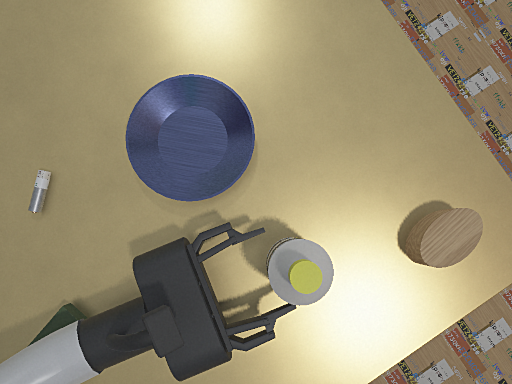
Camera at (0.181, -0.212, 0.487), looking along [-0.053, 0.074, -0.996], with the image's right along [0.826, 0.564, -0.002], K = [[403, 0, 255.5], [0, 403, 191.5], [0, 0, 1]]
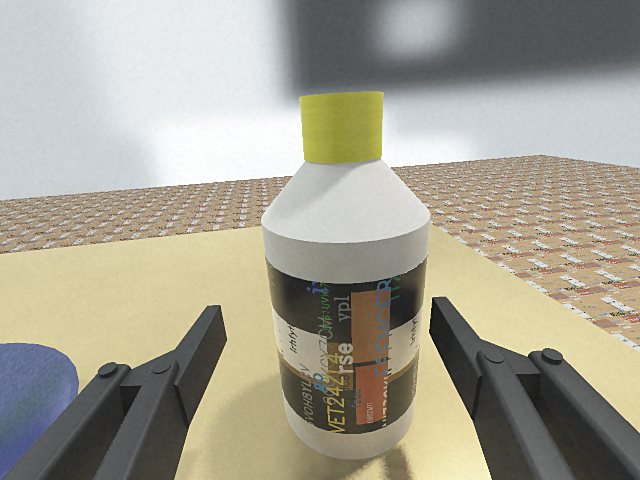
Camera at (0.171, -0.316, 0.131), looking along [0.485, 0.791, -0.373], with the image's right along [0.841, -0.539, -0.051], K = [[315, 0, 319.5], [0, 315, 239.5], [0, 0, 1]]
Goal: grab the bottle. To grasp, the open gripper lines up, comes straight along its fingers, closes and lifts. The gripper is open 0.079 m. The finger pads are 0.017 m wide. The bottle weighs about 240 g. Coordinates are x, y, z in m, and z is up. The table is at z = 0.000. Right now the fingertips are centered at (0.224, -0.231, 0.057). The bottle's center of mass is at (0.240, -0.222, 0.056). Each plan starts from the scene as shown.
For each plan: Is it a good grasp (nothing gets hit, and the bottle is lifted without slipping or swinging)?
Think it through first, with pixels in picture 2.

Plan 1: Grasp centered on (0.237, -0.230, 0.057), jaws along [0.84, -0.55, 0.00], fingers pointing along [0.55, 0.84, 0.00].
Open fingertips: (254, 310) and (450, 303)
Their height above the table: 0.057 m
Way in: clear.
The fingers overlap it by 0.023 m from their tips.
Width at the pads: 0.059 m
Once gripped, the pads press on it about 20° from head-on.
Weight: about 240 g
Center of mass: (345, 298)
The pads can hold that.
Answer: Yes.

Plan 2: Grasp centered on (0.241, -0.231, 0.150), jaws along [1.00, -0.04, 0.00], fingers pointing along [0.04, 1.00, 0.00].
Open fingertips: (227, 33) and (448, 48)
Their height above the table: 0.150 m
Way in: clear.
Between the pads: nothing. They close 0.005 m to the side of it.
Answer: No.

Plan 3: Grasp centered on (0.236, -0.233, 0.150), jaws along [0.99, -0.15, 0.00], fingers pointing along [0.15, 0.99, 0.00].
Open fingertips: (205, 30) and (454, 41)
Their height above the table: 0.150 m
Way in: clear.
Between the pads: nothing. They close 0.006 m to the side of it.
Answer: No.
